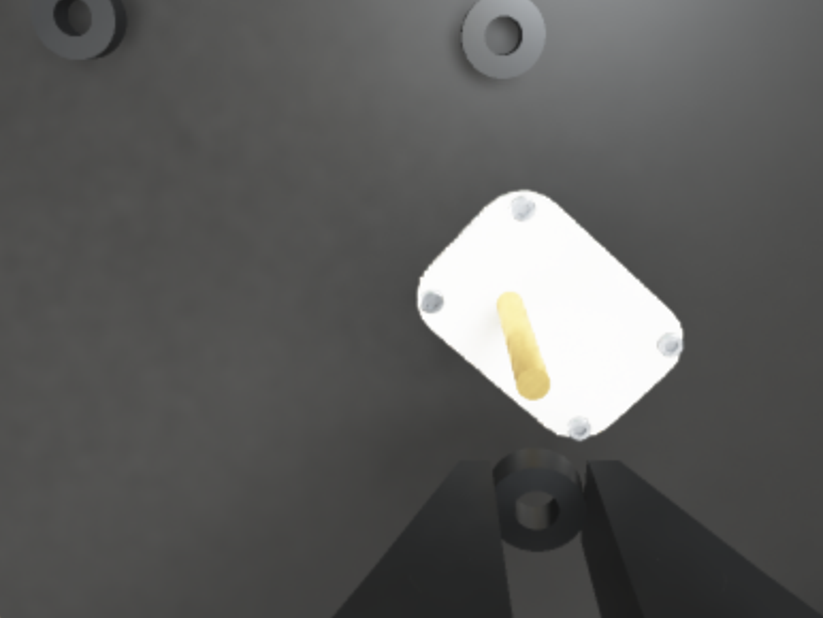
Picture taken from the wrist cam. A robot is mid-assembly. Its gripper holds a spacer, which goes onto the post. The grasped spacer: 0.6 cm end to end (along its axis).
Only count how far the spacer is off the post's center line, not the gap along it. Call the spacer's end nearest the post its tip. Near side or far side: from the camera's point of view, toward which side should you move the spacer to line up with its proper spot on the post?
Near side

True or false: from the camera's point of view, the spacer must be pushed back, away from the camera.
False

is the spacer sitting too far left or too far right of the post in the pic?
too far left
